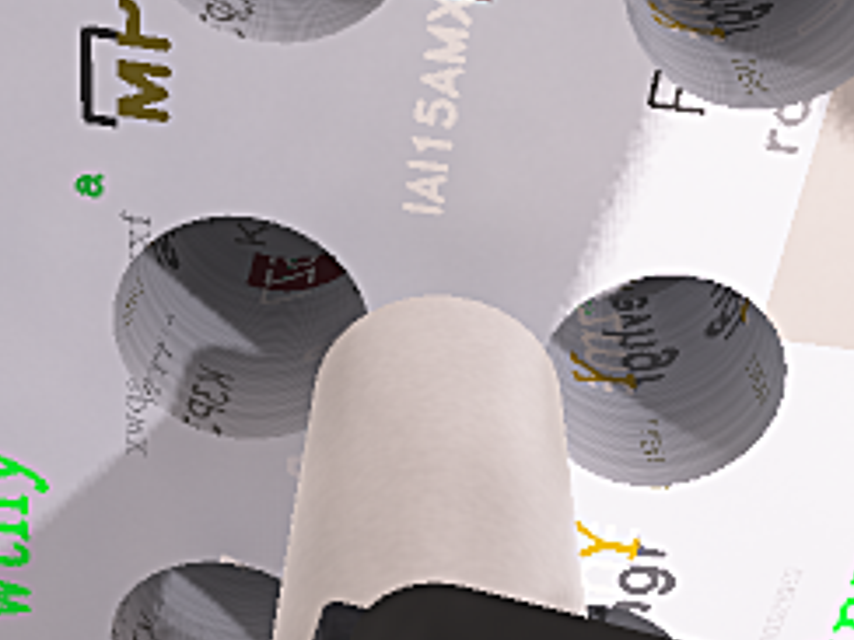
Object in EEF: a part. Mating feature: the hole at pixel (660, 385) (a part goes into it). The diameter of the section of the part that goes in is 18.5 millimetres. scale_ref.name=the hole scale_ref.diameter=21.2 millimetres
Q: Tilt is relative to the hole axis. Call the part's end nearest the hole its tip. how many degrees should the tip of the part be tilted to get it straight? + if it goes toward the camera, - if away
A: +2°
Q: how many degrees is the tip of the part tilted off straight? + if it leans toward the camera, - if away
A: -2°
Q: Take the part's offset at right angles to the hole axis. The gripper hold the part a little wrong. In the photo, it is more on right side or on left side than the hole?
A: Left side
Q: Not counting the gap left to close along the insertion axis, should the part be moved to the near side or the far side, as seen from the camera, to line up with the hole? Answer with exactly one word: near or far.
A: far
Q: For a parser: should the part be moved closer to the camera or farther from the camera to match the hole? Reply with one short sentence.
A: It should be moved farther from the camera.
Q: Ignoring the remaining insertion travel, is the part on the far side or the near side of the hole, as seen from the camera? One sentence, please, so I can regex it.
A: It is on the near side.
